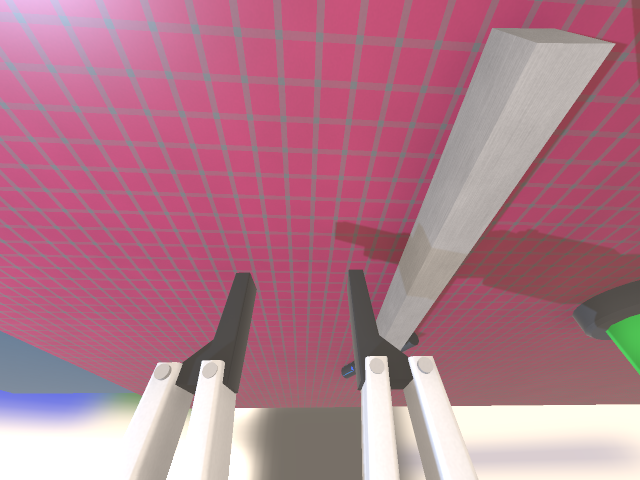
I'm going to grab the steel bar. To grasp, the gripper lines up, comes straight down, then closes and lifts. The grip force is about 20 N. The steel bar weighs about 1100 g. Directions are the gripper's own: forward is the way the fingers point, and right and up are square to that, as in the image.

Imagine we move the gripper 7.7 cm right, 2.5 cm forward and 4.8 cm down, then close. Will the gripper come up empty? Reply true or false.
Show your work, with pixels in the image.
Open fingertips: (394, 286) and (458, 284)
Their height above the table: 2.3 cm
Way in: clear.
The fingers overlap it by 0.3 cm from their tips.
Width at the pads: 2.1 cm
Once gripped, the pads press on it head-on.
Weight: about 1100 g
Center of mass: (421, 271), 0.2 cm horizontally from the middle of where it's gripped
The pads can hold that.
Answer: false
